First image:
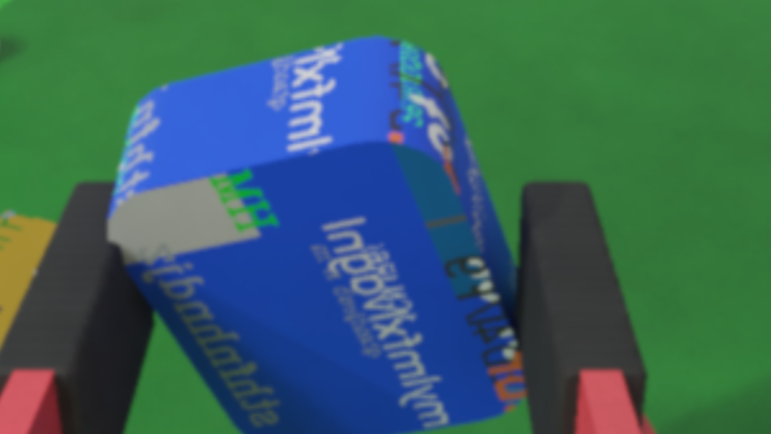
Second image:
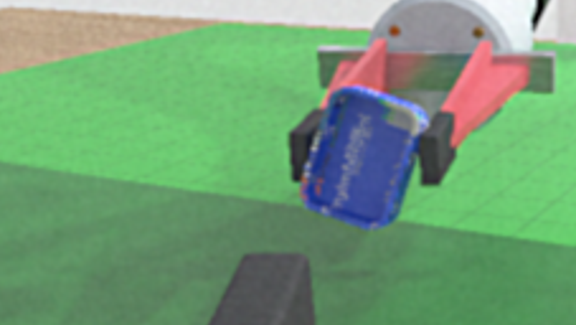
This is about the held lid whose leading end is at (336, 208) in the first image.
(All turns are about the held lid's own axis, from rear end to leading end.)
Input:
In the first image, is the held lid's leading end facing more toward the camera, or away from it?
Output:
away

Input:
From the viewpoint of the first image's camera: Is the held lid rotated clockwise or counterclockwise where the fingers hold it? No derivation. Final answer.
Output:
counterclockwise
